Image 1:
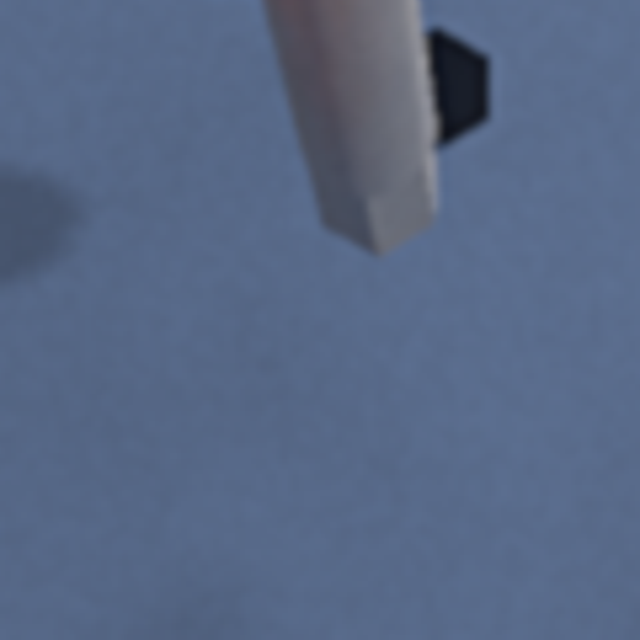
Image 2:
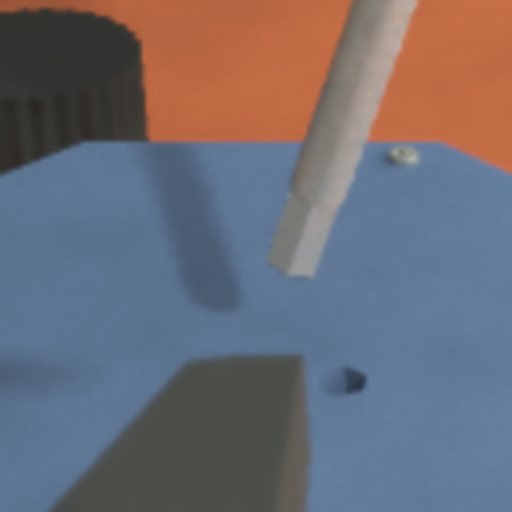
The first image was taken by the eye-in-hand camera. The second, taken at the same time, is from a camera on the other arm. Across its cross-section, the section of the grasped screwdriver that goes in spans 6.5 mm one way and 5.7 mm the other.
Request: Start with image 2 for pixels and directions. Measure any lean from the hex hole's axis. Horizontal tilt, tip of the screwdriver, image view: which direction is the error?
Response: Left
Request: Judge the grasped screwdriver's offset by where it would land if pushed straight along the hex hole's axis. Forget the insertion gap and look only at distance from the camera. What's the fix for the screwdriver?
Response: Move it away from the camera.
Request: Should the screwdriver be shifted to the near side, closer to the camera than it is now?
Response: No
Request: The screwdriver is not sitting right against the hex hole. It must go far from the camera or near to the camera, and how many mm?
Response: Far from the camera, by 2 mm.
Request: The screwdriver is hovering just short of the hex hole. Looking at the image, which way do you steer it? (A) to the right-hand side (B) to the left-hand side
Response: A
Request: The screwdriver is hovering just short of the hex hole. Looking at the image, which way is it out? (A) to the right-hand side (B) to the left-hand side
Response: B
